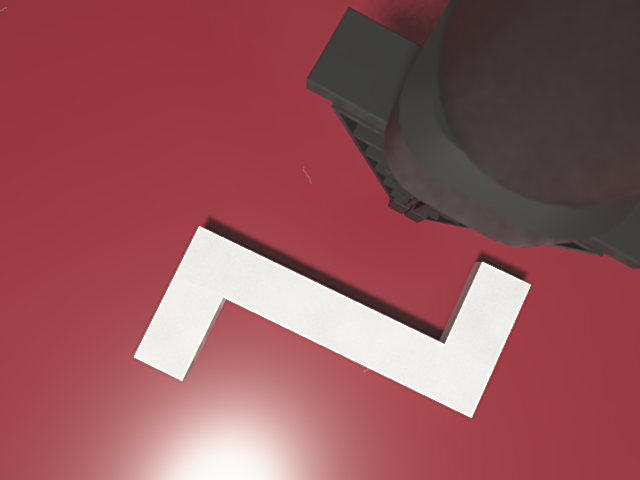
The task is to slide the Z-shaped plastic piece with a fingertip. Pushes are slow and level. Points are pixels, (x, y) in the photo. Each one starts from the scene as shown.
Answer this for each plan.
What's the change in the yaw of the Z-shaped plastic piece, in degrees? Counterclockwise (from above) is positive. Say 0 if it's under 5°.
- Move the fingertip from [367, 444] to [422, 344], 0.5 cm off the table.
16
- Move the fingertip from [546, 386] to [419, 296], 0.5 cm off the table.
12
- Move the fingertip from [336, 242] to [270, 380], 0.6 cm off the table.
25
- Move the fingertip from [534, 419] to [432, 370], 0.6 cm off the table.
0
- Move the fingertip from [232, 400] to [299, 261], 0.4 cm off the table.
-22
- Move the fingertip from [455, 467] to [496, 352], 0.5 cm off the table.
18
